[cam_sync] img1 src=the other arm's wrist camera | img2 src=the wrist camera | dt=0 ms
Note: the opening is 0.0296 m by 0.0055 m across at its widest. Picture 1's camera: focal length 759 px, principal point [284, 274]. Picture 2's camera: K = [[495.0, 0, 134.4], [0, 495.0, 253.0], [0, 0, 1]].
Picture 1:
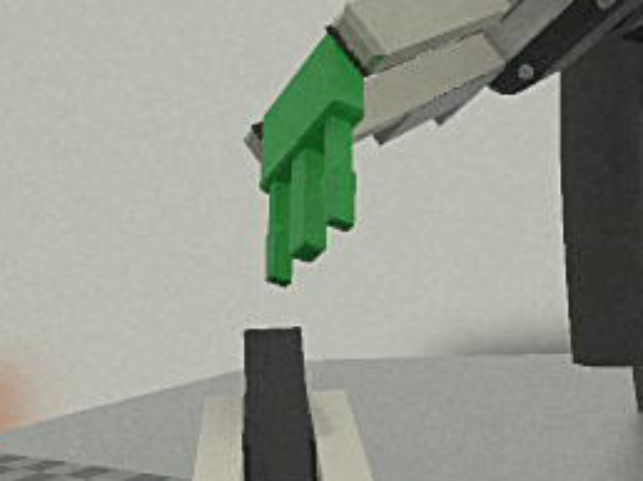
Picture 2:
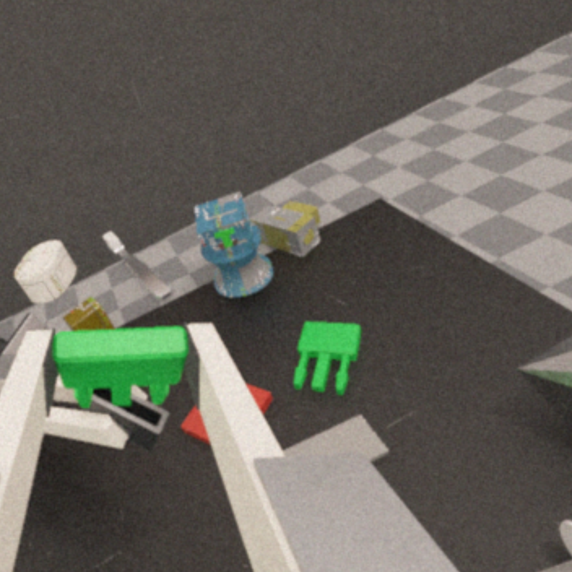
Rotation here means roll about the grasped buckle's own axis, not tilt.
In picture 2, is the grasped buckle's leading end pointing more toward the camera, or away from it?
Away
